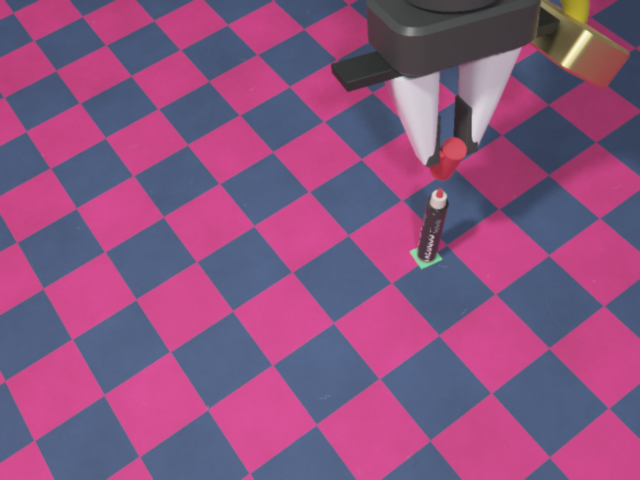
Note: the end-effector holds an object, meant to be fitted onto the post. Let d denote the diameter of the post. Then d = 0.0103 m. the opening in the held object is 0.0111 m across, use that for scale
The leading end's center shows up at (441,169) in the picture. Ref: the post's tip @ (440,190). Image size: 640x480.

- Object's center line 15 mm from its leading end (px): (447,159)
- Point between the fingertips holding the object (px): (446,152)
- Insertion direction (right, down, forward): [0.01, 0.56, 0.83]
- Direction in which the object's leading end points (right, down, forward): [-0.11, 0.34, 0.93]
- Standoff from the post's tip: 24 mm
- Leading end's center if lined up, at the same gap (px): (445,166)
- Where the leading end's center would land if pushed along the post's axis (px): (436,194)
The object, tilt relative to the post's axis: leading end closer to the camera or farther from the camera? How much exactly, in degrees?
12° farther
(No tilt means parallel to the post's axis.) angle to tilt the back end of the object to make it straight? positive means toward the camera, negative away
-12°
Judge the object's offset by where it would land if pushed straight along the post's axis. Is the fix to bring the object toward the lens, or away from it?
Away from the lens, 4 mm.
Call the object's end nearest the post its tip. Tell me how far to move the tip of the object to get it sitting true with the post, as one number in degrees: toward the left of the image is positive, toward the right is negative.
-10°
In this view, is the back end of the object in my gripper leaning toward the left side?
No
